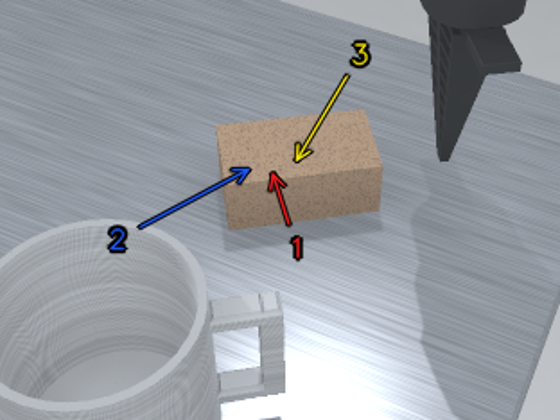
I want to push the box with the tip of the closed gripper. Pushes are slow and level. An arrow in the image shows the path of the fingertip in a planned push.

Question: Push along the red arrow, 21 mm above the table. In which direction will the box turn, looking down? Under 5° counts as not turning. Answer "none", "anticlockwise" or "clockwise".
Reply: clockwise
